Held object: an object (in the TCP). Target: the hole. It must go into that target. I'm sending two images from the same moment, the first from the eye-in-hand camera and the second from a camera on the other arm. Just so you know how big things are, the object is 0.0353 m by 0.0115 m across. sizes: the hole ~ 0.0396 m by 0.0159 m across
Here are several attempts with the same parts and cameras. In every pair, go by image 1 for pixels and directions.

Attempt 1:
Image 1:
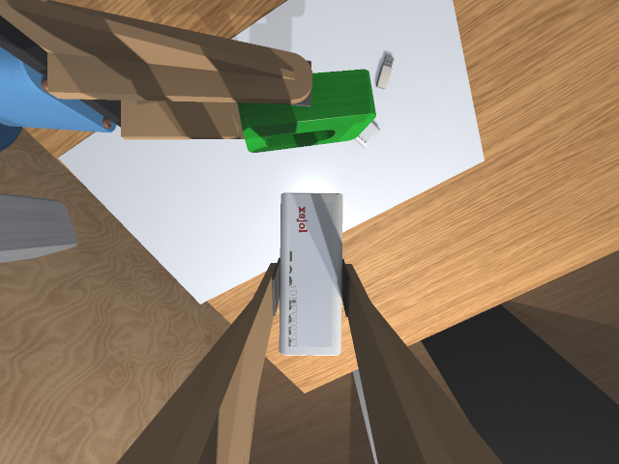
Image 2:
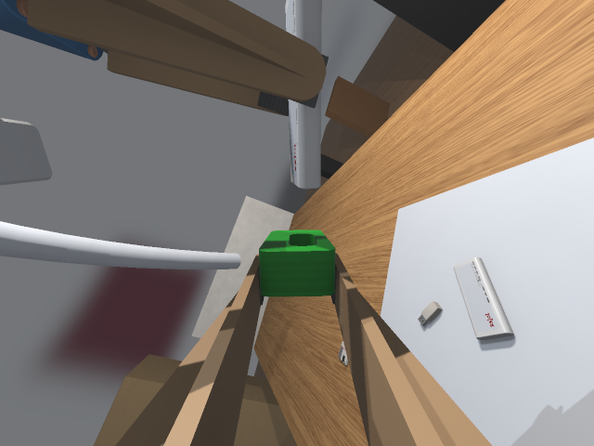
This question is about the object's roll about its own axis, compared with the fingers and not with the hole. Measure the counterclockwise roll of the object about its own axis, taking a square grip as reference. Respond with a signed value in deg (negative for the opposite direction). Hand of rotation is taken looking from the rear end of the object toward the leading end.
0.0
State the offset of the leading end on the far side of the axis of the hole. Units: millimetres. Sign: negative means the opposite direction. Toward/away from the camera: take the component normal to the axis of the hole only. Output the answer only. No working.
+1.5
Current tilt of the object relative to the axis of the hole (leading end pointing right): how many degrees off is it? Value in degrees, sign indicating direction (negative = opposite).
+10.8
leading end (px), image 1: (311, 194)

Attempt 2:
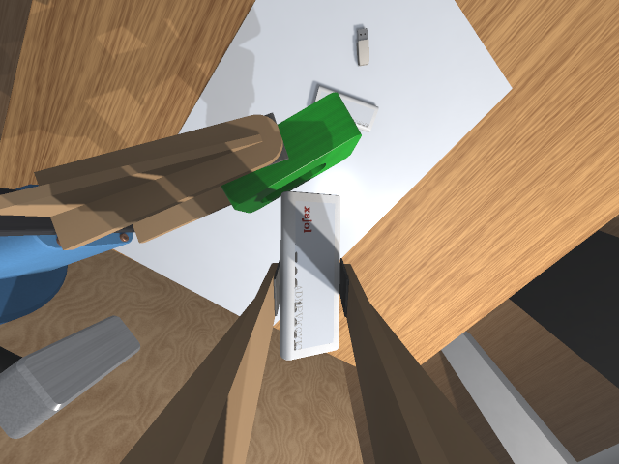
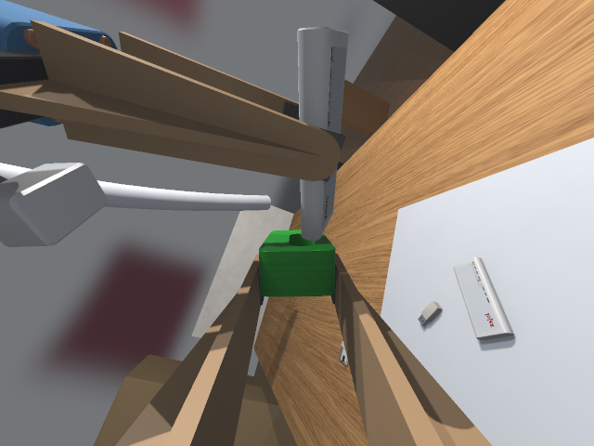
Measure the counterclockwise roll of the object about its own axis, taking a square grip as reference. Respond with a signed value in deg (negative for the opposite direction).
-23.4
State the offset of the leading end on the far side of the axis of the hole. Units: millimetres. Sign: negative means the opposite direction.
+10.3
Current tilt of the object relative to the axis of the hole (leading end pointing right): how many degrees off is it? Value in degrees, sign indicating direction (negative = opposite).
+30.6
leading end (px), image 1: (311, 194)

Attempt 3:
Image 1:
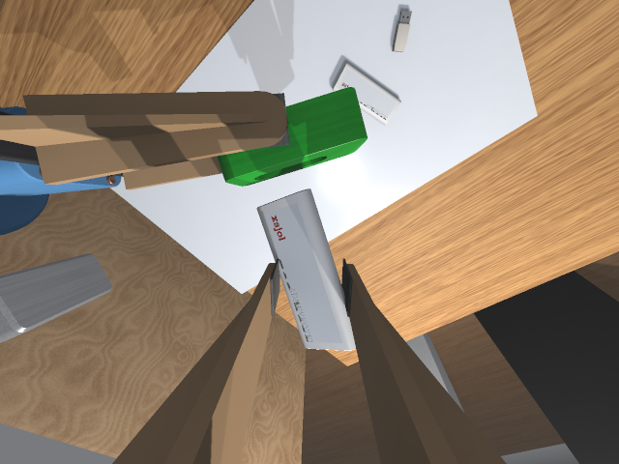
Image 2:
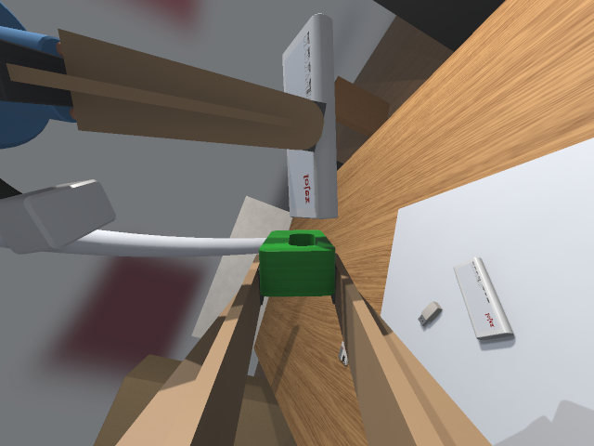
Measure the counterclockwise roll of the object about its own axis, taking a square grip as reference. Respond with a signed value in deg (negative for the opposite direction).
+29.4
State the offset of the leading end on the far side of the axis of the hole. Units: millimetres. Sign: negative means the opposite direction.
+5.3
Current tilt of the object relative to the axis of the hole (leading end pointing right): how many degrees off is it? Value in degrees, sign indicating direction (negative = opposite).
-1.1
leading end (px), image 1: (282, 198)

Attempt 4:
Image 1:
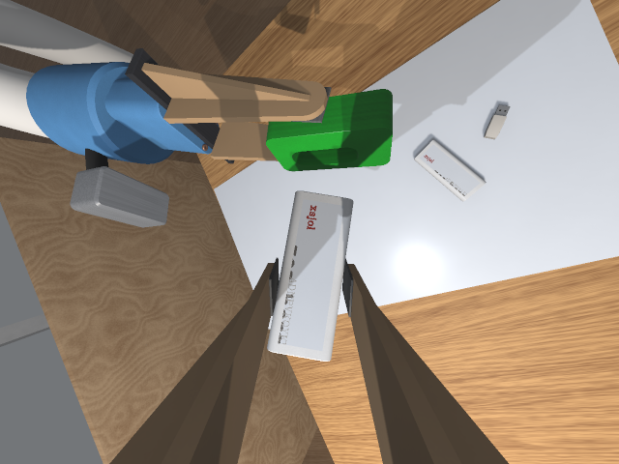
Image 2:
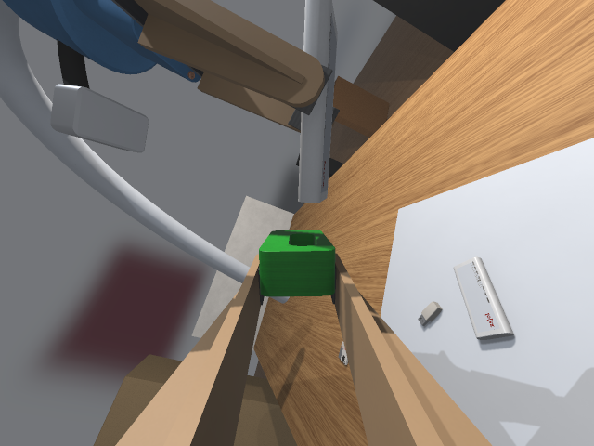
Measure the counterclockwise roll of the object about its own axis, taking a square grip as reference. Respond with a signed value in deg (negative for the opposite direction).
0.0
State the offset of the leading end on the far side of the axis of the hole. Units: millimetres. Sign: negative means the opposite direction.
+6.6
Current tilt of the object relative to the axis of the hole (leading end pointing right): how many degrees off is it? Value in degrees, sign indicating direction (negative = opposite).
+5.3
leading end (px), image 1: (324, 197)
